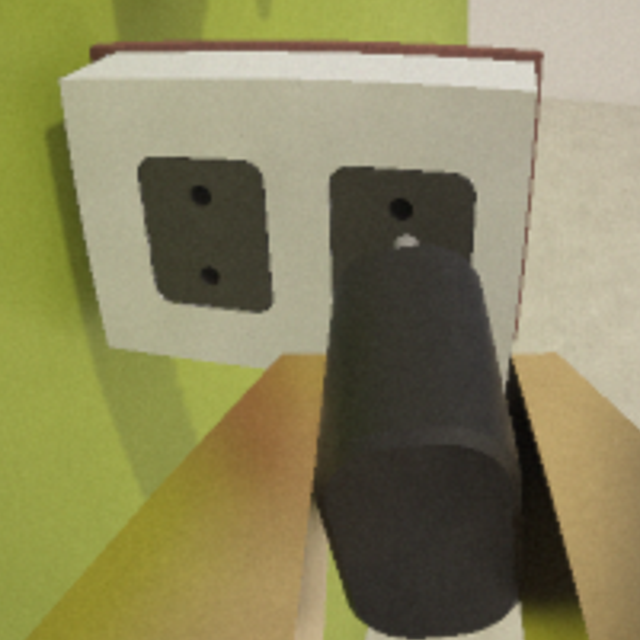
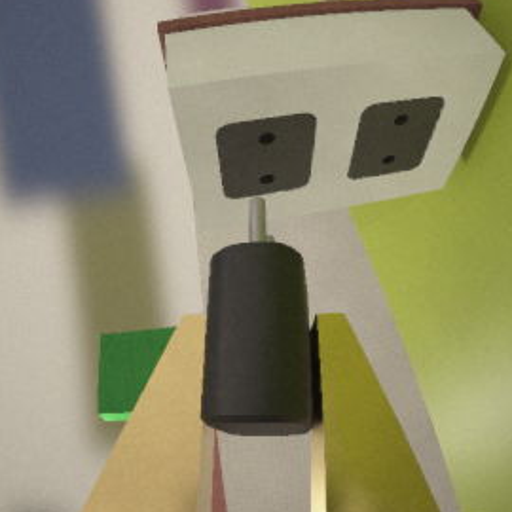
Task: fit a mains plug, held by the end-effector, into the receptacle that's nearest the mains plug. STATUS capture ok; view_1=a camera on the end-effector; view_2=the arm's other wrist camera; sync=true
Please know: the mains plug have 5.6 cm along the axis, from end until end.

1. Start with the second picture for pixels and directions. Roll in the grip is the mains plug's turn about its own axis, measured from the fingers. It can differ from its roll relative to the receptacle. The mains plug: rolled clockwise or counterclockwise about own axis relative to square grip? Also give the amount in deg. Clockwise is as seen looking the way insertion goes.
8° counterclockwise
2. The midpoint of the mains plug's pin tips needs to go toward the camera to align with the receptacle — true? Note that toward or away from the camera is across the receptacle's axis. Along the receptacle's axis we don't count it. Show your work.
The second picture: tip at (262,220), receptacle at (267,160)
The first picture: tip at (412,293), receptacle at (400,253)
Let g be the gap along the axis, d the offset away from the second picture's camera, and s the offset to the right in the second picture
s ≈ -5.3 mm
In the second picture it looks 15.8 mm out along the axis: 0.78 g + 0.62 d + 0.02 s = 15.8
In the first picture it looks 5.9 mm out along the axis: 0.48 g - 0.81 d + 0.34 s = 5.9
Solving: g = 19.0 mm, d = 1.8 mm
Answer: yes
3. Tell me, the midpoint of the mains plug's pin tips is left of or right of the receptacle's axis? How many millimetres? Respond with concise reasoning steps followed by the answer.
Tip at (262,220), receptacle at (267,160)
Gap along the axis ≈ 19.0 mm
Pushed straight in, it lands at (251,167)
Its miss has a component of 17.4 px left
Scale that way ≈ 3.31 px/mm
Offset = 17.4 / 3.31 = 5.3 mm
Answer: 5.3 mm left
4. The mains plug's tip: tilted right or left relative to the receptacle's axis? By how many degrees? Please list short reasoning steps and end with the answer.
Tip at (262,220)
50 mm back along its center line: (262,403)
If it were straight, that would be at (300,400)
The difference has a component of 36.7 px left
At about 4.41 px/mm, that's 36.7 / 4.41 = 8.3 mm
Its rear end leans asin(8.3 / 50) = 10° that way, so its tip points right
Answer: 10° right
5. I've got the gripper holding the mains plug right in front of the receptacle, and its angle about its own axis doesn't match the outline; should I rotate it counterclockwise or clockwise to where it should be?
Rotate it 8° clockwise.
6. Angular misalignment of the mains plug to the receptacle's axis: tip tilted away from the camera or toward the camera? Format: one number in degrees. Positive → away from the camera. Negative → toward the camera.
3
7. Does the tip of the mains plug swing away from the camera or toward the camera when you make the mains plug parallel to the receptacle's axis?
toward
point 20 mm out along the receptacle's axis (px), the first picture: (383,305)
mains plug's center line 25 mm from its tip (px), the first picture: (417,384)
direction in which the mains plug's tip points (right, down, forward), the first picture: [0.00, -0.49, 0.87]
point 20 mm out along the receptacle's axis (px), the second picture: (281,215)
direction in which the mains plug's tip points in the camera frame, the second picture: [0.04, -0.77, 0.64]
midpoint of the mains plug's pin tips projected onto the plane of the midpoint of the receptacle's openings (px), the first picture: (425,244)
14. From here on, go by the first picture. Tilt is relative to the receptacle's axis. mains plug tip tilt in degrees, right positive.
-10
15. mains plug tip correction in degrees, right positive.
10
